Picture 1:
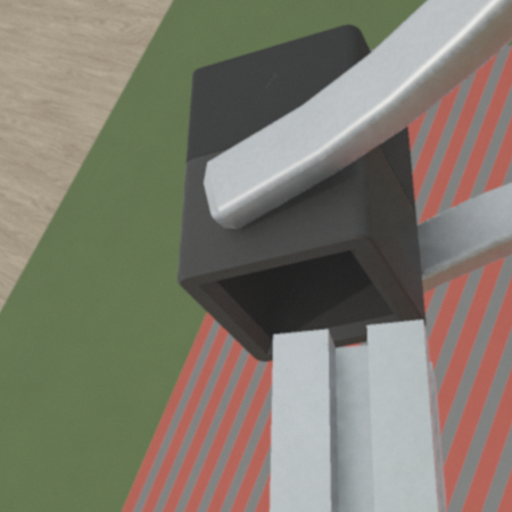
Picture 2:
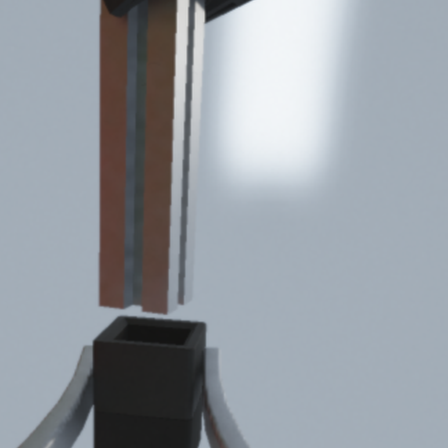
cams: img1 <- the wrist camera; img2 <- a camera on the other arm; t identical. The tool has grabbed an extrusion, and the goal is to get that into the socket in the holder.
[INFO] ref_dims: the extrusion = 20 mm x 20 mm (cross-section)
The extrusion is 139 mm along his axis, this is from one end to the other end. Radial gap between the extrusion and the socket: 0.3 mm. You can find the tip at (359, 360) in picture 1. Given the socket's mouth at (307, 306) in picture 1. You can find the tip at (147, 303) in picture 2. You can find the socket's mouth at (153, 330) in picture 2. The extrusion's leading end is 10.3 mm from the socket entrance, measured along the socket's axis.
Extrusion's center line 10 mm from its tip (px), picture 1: (361, 427)
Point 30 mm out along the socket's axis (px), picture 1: (310, 506)
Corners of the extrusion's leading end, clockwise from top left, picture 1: (273, 334), (423, 319), (436, 383), (303, 395)
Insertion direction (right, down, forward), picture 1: [-0.04, -0.83, 0.55]
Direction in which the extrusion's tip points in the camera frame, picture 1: [-0.03, -0.83, 0.55]
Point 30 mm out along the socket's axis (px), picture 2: (155, 229)
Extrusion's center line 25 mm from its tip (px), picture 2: (149, 213)
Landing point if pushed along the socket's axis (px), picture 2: (146, 337)
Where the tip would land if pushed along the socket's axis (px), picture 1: (356, 297)
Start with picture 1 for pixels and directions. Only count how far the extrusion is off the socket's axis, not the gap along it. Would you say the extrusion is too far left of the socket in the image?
No
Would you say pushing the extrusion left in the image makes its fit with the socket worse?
No
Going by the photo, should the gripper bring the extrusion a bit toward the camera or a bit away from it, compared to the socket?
A bit away from the camera, 2.3 mm.
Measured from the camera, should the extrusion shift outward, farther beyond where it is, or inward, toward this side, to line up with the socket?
Outward
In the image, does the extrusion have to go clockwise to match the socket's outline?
No.
